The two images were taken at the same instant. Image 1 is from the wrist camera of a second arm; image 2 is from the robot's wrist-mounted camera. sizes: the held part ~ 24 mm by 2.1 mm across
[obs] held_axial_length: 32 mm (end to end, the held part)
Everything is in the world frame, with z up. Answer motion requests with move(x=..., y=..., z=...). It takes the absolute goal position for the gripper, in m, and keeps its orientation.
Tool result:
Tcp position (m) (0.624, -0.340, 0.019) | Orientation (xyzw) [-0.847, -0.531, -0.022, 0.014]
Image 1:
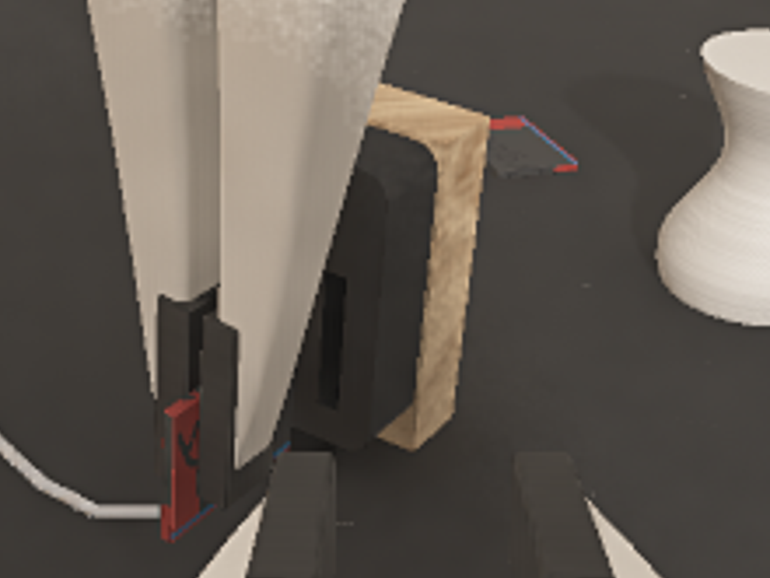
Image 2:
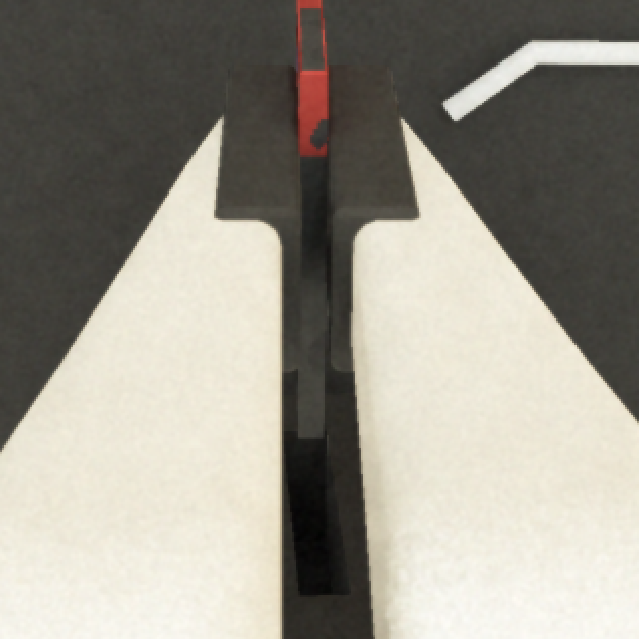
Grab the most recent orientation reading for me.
[-0.847, -0.531, -0.022, 0.014]
